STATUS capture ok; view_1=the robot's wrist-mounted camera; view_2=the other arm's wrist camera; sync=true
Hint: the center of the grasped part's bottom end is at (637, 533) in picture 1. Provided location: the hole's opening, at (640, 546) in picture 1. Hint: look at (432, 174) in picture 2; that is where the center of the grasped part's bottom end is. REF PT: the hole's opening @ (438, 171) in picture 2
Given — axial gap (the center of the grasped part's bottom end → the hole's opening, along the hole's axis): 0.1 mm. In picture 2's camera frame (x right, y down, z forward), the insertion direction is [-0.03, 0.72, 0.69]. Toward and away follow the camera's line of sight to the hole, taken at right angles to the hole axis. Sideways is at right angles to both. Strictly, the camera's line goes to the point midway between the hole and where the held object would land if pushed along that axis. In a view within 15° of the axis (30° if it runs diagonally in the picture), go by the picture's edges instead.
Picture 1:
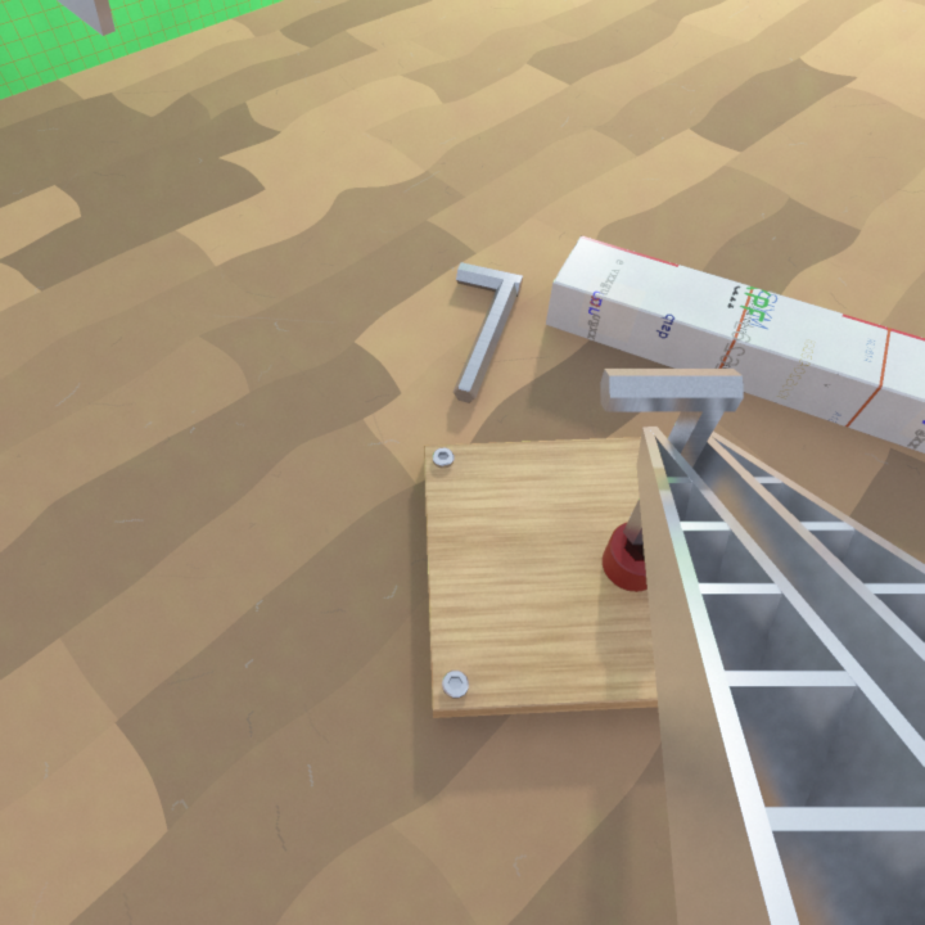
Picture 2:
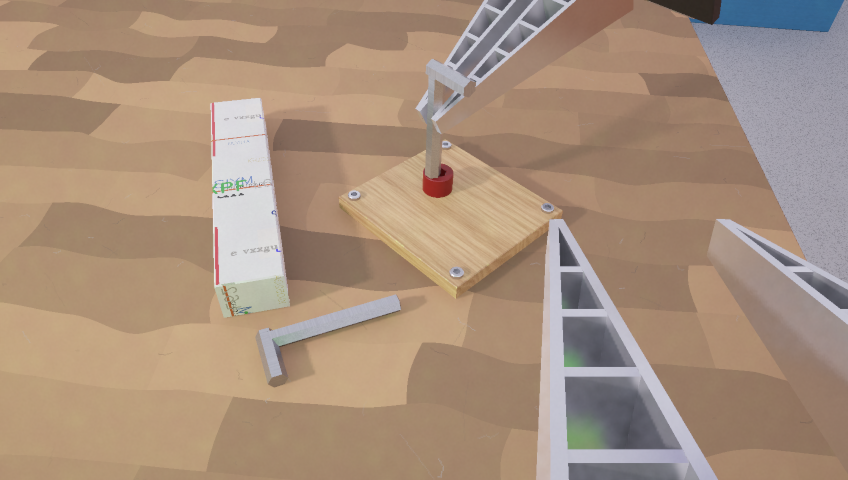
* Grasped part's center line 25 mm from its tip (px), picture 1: (665, 480)
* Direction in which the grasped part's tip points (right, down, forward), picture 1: [0.00, 0.57, 0.82]
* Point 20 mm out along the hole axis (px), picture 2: (440, 137)
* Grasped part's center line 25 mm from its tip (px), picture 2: (434, 131)
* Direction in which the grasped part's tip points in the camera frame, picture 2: [-0.03, 0.72, 0.69]
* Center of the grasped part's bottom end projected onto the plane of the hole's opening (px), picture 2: (432, 174)
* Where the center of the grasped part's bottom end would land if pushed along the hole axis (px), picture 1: (637, 533)
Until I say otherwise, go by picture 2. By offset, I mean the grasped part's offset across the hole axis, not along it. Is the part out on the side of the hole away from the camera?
No
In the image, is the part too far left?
Yes
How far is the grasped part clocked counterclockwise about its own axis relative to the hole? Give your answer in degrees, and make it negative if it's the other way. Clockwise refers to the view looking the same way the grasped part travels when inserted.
-3
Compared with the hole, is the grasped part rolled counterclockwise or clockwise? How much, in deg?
Clockwise, 3°
